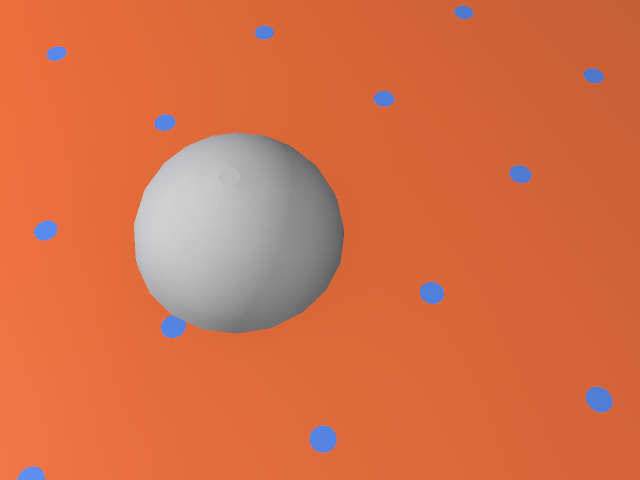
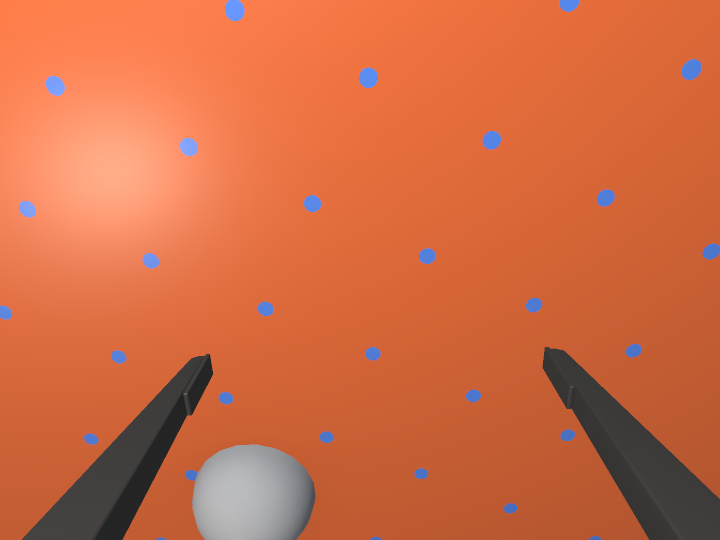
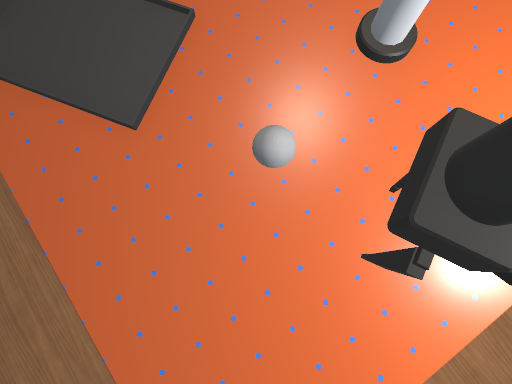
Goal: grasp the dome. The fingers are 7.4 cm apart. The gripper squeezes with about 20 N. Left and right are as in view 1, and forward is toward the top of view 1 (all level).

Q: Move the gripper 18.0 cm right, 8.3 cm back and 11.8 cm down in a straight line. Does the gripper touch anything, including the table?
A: Yes
